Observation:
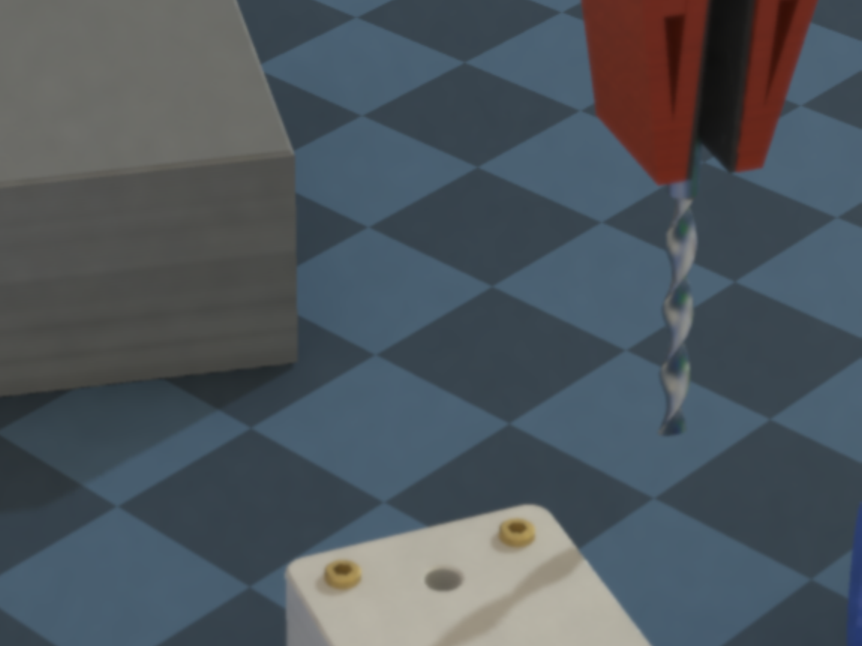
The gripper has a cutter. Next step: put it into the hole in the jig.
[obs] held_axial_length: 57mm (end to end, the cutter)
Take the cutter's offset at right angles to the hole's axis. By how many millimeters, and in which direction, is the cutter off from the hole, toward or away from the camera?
18.8 mm away from the camera
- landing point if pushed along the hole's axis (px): (667, 490)
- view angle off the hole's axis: 52.0°
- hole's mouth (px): (442, 578)
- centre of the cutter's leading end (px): (672, 431)
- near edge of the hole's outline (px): (441, 589)
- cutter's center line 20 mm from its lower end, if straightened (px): (684, 280)

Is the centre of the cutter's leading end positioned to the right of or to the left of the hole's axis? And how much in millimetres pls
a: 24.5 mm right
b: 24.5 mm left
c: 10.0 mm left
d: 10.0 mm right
a

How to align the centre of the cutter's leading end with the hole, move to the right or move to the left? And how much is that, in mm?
left, 24.5 mm

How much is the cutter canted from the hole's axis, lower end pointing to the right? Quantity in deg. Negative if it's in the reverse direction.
1.9

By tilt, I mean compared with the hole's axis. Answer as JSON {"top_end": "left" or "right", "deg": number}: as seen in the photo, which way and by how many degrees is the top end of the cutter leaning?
{"top_end": "left", "deg": 1.9}

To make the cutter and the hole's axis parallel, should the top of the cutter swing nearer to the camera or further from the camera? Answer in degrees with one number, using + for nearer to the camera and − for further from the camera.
-0.8
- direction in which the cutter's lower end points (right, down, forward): [0.08, 0.79, 0.60]
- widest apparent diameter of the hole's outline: 38 px
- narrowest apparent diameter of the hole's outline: 23 px
